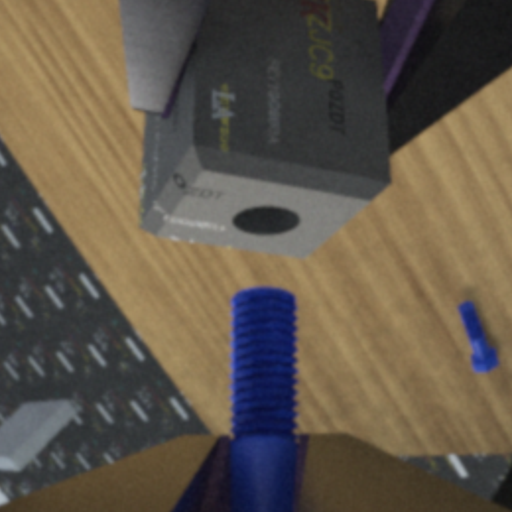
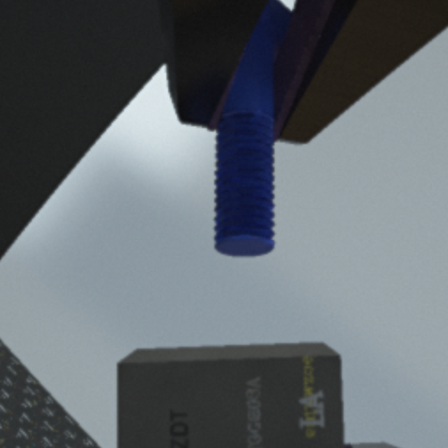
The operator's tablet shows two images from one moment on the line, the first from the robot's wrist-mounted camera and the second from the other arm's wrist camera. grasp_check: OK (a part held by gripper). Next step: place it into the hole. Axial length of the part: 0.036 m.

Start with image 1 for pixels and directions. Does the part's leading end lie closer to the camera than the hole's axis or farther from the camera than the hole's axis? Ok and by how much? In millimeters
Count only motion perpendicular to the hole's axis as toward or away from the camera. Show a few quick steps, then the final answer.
Image 1: tip at (264, 297), hole at (266, 221)
Image 2: tip at (244, 248), hole at (227, 359)
Let g be the gap along the axis, d the offset away from image 1's camera, and s the offset to the right in image 1
s ≈ -0.4 mm
In image 1 it looks 9.0 mm out along the axis: 0.9 g + 0.43 d = 9.0
In image 2 it looks 13.9 mm out along the axis: 0.99 g - 0.16 d + 0.05 s = 13.9
Solving: g = 13.0 mm, d = -6.4 mm
So: 6.4 mm closer
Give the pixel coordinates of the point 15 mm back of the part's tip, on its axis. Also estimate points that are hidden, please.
(264, 422)
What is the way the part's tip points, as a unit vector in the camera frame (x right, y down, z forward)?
[-0.02, -0.94, 0.33]
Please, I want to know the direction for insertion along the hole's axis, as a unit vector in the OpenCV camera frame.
[-0.04, -0.94, 0.33]
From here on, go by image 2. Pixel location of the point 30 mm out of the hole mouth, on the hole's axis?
(225, 147)
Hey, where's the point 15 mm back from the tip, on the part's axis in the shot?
(244, 141)
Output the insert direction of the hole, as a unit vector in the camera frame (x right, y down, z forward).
[0.04, 0.99, -0.16]
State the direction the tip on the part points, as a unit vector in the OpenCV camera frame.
[0.02, 0.99, -0.16]
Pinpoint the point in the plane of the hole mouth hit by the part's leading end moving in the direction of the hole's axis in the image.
(246, 350)
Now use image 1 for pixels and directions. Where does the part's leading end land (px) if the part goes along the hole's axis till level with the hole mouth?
(263, 198)
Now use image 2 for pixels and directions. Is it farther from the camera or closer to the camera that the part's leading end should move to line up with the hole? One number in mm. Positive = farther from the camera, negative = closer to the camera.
6.2
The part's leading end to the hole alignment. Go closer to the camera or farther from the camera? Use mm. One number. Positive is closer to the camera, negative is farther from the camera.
-6.2
